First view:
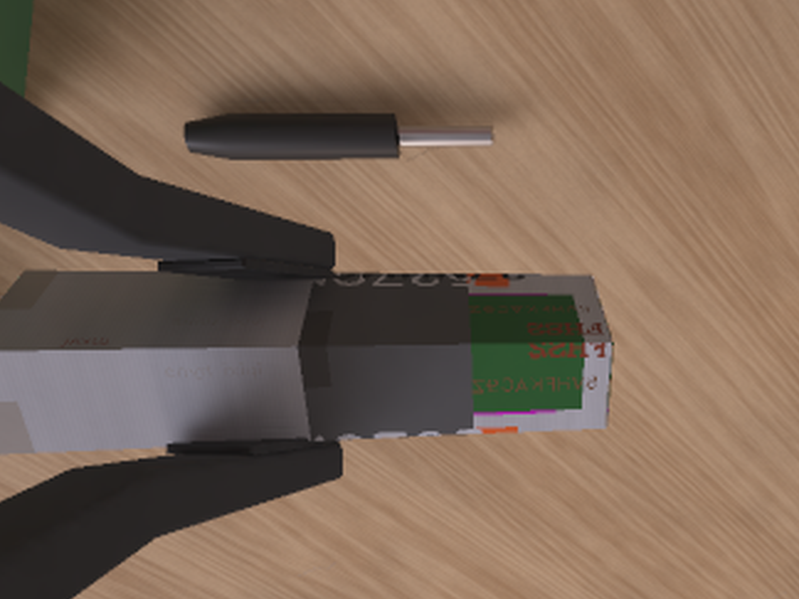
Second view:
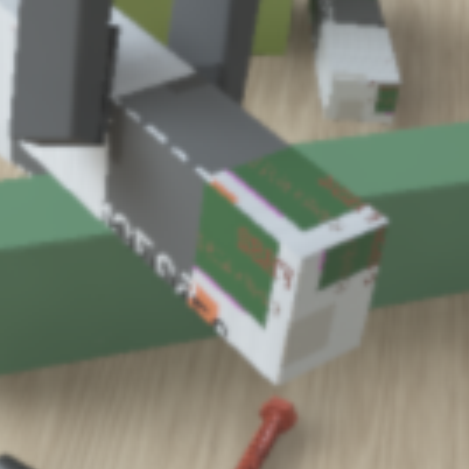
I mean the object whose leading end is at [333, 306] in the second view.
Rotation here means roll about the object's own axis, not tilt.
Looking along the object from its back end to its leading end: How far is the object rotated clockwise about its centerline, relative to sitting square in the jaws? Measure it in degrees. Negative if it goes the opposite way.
31

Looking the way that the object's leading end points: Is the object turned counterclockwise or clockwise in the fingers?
clockwise
